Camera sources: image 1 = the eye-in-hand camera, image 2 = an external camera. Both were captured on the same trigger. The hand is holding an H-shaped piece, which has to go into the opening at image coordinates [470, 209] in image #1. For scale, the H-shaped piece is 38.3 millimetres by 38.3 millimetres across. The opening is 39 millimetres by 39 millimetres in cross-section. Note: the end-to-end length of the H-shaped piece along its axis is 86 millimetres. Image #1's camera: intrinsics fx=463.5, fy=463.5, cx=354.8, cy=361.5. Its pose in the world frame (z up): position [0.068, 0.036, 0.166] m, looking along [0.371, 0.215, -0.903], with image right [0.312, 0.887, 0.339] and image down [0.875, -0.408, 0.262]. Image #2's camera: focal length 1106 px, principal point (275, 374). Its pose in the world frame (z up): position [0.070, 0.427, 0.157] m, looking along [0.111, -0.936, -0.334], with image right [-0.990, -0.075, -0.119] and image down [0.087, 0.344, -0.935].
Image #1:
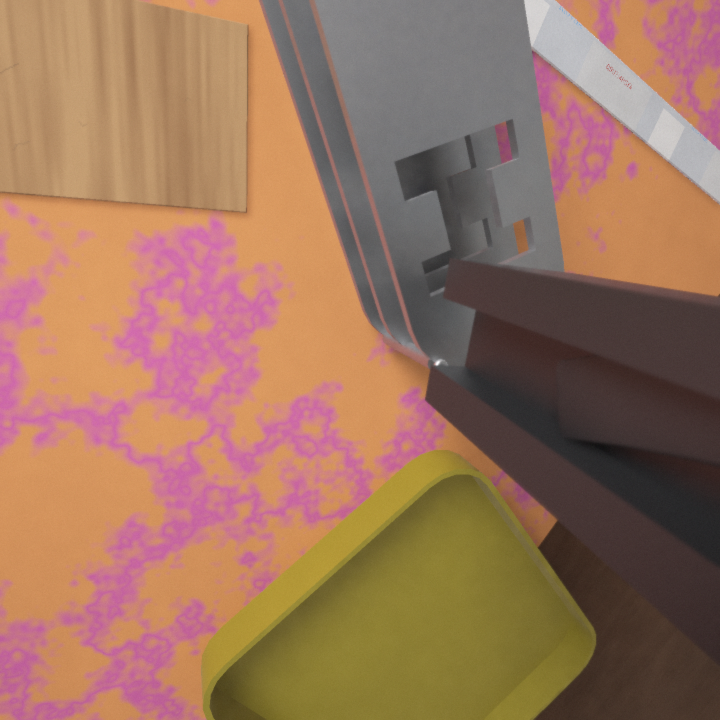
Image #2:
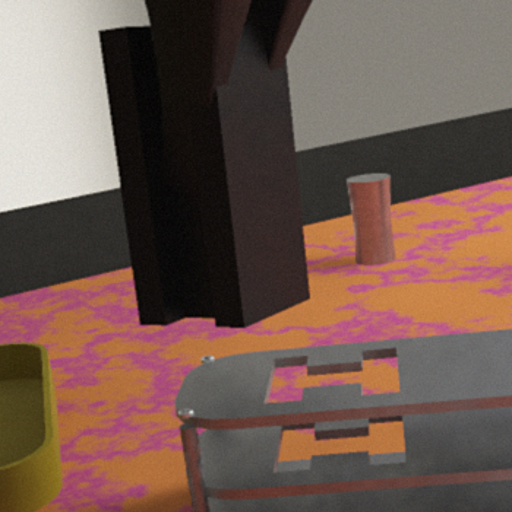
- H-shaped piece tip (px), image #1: (499, 336)
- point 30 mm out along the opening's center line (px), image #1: (543, 205)
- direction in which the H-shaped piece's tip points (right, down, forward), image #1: [-0.27, -0.29, 0.92]
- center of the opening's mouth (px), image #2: (333, 374)
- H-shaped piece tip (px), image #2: (226, 311)
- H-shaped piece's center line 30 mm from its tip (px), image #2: (214, 215)
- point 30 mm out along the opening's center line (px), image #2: (322, 278)
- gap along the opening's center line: 19 mm
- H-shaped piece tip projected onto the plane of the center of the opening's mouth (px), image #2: (234, 369)
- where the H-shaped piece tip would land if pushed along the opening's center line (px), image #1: (461, 323)
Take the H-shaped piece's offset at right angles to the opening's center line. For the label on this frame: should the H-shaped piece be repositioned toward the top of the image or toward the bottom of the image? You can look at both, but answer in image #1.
Top
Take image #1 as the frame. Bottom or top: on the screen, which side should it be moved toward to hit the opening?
top
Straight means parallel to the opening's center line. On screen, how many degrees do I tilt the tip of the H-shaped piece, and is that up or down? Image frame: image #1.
2°, down
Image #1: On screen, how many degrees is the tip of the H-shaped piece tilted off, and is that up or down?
2°, up
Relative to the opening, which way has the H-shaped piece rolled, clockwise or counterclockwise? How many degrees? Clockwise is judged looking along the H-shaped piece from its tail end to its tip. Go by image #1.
clockwise, 27 deg
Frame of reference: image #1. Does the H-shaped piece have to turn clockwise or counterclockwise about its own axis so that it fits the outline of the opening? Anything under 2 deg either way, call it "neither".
counterclockwise
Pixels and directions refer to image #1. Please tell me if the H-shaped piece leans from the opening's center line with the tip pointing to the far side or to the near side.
far side
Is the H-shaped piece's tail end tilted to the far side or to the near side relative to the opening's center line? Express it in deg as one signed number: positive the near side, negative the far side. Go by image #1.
4
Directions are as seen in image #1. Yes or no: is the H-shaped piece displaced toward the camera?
No
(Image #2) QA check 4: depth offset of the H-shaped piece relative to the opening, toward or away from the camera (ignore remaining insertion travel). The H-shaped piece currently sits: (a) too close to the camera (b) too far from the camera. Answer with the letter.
b
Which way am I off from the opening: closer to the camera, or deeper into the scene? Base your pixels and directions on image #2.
Deeper into the scene.
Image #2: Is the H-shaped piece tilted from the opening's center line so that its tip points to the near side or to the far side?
near side
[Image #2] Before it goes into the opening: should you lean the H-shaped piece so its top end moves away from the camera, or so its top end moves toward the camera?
toward
